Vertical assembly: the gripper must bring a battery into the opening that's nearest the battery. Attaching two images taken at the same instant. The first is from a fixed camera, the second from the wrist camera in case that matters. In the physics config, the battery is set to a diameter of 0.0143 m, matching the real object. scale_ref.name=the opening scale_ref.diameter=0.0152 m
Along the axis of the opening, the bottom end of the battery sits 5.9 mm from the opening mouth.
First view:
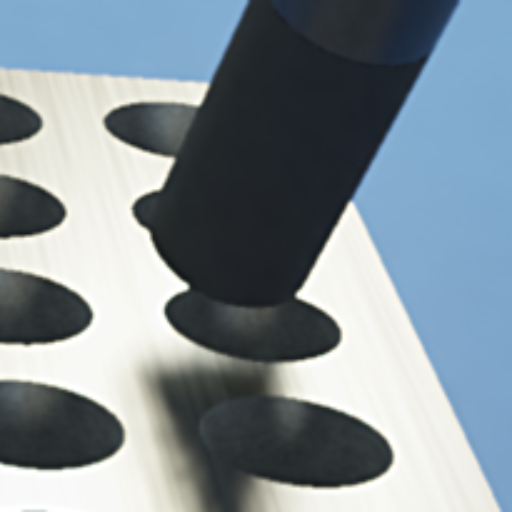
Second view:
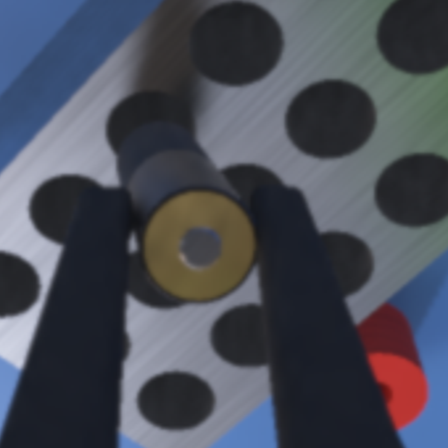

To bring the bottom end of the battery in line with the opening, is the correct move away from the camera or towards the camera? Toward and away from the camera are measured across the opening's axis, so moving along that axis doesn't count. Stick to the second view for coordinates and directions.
towards
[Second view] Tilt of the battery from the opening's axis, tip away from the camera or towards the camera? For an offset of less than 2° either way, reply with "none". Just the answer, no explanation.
away
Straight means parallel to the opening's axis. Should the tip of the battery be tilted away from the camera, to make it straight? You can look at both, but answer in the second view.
No
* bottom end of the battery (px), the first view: [227, 248]
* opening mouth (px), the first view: [252, 322]
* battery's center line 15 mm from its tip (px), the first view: [296, 112]
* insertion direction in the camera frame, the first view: [-0.08, 0.82, 0.56]
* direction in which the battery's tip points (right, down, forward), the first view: [-0.23, 0.57, 0.79]
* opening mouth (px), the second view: [150, 131]
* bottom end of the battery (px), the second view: [159, 164]
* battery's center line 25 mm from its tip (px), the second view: [176, 198]
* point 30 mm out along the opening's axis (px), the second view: [147, 236]
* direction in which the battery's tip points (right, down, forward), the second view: [-0.09, -0.11, 0.99]
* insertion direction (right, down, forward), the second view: [0.01, -0.45, 0.89]
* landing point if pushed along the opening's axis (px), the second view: [160, 145]
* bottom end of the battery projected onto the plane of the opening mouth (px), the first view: [214, 313]
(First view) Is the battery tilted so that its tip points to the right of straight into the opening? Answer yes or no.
no
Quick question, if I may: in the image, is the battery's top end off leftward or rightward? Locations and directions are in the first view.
It is off 12.9° rightward.
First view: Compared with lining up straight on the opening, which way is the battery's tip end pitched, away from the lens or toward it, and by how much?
Away from the lens, 17.1°
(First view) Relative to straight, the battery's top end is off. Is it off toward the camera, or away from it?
toward
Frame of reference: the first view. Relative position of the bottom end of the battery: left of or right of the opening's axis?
left
